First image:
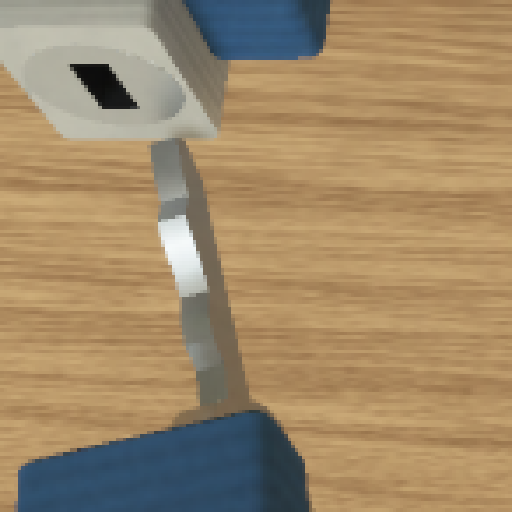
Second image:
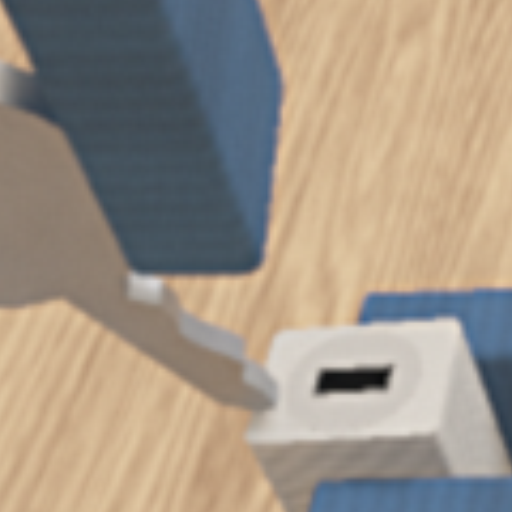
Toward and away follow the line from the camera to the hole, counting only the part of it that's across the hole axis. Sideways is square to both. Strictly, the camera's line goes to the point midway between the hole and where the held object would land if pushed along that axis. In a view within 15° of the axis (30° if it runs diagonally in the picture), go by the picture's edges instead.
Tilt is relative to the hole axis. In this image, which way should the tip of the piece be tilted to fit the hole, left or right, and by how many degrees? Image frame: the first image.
Right, 20 degrees

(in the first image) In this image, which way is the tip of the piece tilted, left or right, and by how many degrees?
Left, 20 degrees

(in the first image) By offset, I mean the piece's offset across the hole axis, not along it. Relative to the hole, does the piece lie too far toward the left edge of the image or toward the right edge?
It lies too far toward the right edge.

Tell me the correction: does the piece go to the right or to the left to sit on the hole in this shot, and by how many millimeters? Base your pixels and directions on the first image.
To the left, 5.3 millimeters

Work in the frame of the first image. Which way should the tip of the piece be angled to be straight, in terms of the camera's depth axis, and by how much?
Away from the camera, 9°

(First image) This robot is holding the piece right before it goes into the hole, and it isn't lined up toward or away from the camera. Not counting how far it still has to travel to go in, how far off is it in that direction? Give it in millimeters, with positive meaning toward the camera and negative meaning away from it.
-4.6 mm

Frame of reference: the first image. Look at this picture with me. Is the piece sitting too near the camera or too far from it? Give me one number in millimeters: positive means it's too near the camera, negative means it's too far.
-4.6 mm

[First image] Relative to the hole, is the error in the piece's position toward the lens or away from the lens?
Away from the lens
